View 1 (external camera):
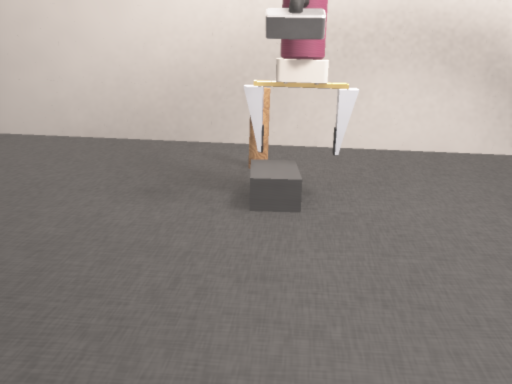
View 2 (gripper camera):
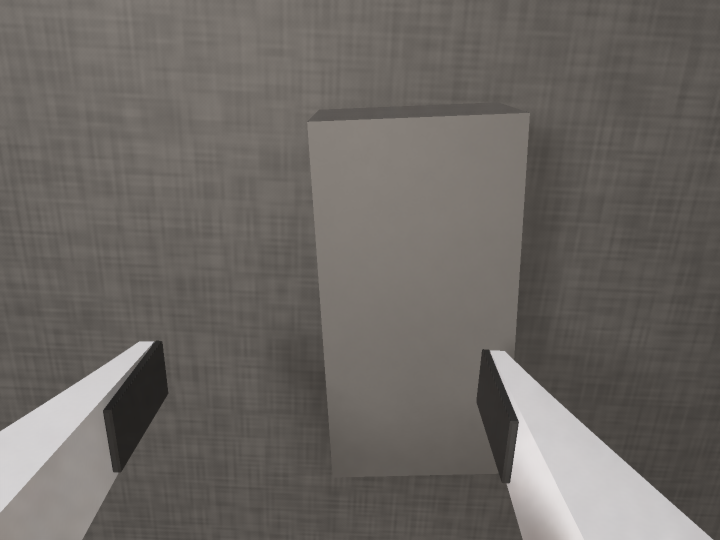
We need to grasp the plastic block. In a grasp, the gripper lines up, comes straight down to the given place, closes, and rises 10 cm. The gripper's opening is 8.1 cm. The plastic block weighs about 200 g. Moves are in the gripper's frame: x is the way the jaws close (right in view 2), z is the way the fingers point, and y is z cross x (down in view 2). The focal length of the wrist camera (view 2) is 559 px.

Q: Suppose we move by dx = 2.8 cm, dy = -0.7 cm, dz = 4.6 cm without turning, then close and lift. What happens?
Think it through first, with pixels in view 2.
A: Open fingertips: [294, 278] and [540, 284]
Their height above the table: 0.9 cm
Way in: clear.
The fingers overlap it by 2.8 cm from their tips.
Width at the pads: 5.5 cm
Once gripped, the pads press on it head-on.
Weight: about 200 g
Center of mass: [413, 293], 0.1 cm horizontally from the middle of where it's gripped
The pads can hold that.
Answer: It's held firmly, and lifts cleanly.

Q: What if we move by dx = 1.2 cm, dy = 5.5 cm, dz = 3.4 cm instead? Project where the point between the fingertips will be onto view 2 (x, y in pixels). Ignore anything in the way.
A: [365, 459]

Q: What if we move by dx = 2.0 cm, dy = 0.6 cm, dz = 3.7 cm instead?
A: [392, 329]
